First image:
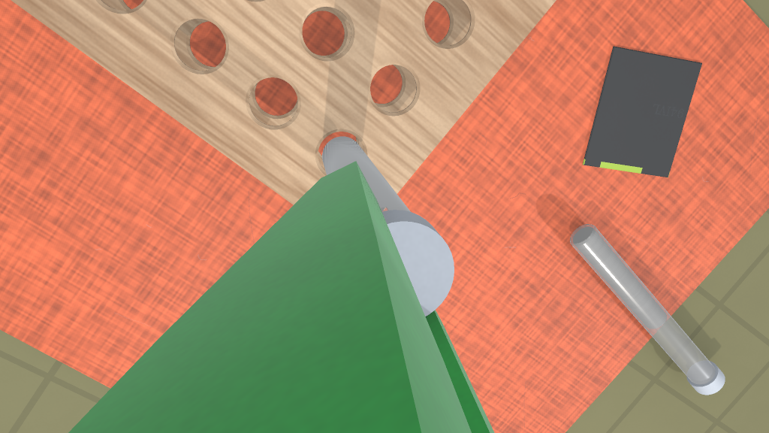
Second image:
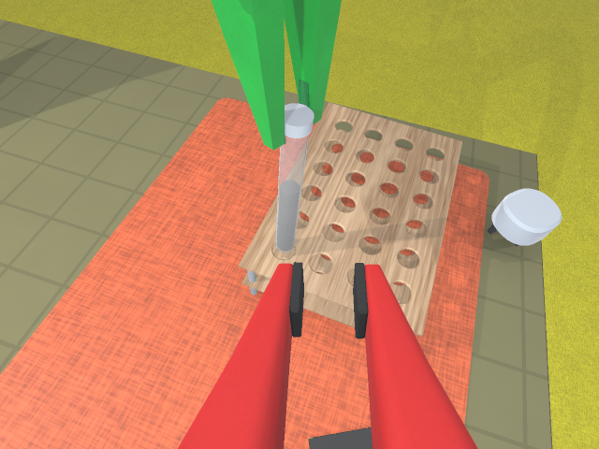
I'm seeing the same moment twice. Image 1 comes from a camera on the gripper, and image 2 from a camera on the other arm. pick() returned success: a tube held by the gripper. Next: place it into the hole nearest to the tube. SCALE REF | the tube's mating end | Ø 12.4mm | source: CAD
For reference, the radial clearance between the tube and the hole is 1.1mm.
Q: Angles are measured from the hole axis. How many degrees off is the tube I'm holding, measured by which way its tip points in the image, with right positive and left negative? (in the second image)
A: -2°
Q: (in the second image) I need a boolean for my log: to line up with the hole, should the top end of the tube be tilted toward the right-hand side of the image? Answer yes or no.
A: no
